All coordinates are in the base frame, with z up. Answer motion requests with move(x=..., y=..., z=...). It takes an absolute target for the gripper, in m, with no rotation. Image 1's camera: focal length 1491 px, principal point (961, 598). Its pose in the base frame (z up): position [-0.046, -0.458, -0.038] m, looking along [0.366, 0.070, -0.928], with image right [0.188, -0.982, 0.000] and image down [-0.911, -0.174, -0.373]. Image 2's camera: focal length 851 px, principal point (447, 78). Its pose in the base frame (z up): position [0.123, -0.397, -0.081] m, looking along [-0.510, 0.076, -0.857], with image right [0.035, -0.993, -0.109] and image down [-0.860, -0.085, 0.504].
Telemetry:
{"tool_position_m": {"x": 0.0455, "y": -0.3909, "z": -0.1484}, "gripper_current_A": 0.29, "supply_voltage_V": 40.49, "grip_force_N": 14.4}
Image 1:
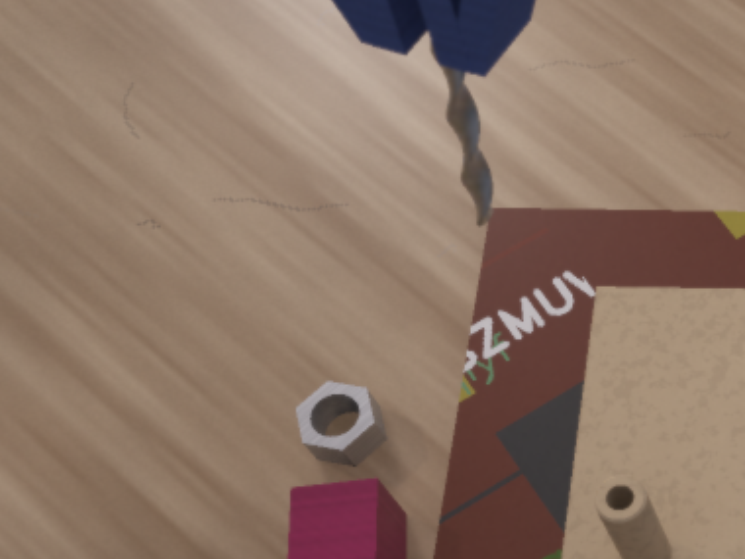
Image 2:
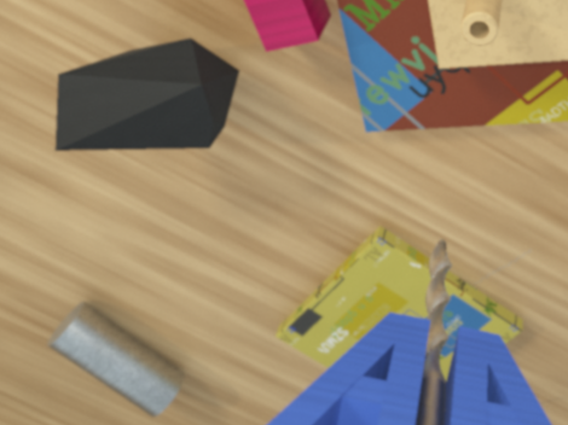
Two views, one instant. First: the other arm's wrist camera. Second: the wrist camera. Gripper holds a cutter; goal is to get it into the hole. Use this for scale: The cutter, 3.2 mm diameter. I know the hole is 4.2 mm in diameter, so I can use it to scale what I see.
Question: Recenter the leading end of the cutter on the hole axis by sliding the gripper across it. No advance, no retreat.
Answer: move(x=0.0451, y=-0.3910, z=-0.1484)
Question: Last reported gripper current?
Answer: 0.29 A
